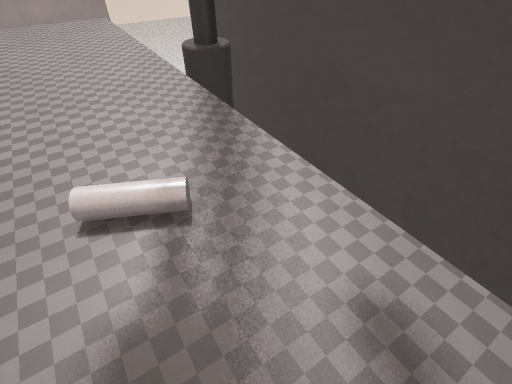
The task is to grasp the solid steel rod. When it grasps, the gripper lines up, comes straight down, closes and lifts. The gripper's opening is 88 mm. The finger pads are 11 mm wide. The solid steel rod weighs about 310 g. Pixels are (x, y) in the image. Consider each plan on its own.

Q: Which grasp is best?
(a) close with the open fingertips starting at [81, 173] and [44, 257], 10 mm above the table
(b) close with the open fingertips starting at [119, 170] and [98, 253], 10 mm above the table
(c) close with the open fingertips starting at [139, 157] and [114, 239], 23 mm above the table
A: (b)
